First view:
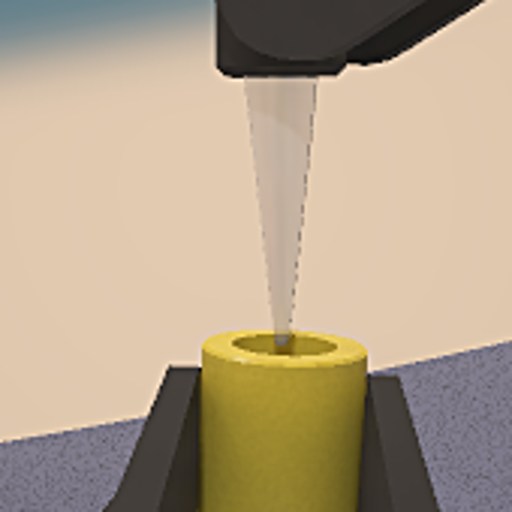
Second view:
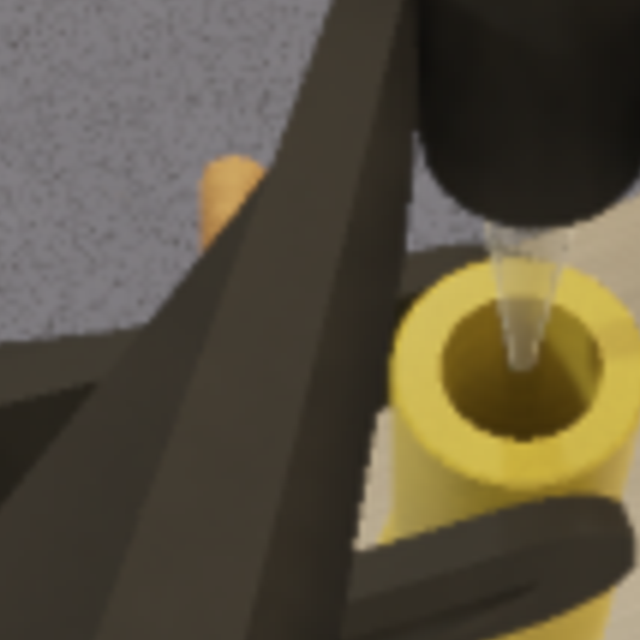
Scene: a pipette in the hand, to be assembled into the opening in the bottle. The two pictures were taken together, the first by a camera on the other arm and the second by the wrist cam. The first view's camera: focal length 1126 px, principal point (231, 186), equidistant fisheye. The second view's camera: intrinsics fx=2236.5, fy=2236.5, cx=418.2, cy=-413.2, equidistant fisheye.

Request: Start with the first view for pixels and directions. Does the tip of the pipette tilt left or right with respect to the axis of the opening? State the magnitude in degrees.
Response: Right, 3 degrees

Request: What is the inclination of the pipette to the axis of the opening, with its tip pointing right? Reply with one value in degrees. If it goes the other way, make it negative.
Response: 3
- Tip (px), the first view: (281, 342)
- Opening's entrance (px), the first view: (285, 344)
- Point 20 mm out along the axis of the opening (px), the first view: (292, 169)
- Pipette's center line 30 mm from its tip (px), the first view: (281, 77)
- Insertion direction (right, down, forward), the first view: [-0.04, 1.00, 0.07]
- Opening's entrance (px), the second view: (521, 367)
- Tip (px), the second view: (521, 361)
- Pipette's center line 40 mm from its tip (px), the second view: (540, 48)
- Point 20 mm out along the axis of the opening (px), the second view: (537, 239)
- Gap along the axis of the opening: 0 mm
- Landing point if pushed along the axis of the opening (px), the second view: (521, 362)
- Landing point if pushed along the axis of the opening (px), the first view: (281, 344)

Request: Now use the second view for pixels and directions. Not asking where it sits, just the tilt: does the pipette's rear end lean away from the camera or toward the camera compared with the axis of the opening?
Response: Away

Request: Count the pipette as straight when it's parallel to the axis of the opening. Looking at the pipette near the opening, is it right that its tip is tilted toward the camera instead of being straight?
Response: Yes
